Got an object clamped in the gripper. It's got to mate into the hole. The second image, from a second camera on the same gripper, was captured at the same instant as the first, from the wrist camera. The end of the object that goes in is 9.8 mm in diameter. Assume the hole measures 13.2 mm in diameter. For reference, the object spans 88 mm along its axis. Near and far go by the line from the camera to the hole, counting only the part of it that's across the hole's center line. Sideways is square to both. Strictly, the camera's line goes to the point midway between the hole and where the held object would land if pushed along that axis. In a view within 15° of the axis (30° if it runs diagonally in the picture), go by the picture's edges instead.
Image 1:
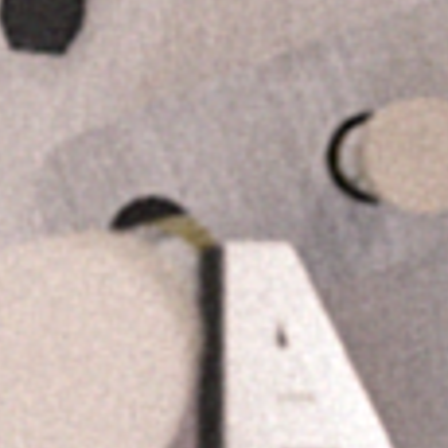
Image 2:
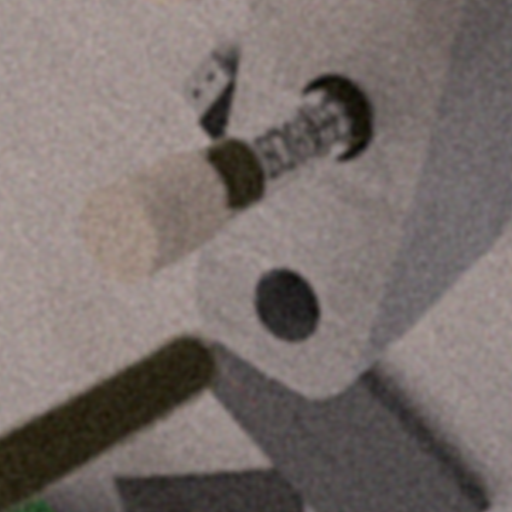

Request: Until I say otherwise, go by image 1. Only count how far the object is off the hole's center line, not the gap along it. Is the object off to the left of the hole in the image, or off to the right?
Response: It's off to the right.
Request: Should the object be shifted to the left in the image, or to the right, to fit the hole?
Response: It should be shifted to the left.
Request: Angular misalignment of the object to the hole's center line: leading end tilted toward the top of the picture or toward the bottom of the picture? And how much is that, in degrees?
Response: 1° down
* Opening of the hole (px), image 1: (152, 241)
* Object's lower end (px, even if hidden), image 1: (179, 256)
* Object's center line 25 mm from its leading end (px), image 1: (163, 271)
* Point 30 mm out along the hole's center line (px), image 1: (131, 258)
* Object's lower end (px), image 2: (198, 358)
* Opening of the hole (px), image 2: (286, 305)
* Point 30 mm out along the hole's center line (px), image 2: (167, 387)
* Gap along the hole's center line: 27.1 mm
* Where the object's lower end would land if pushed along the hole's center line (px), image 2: (303, 285)
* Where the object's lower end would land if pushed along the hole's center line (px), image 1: (189, 241)
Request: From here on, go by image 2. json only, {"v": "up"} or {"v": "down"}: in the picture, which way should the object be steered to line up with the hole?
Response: {"v": "down"}
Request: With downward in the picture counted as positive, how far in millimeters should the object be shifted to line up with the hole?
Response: +1.0 mm
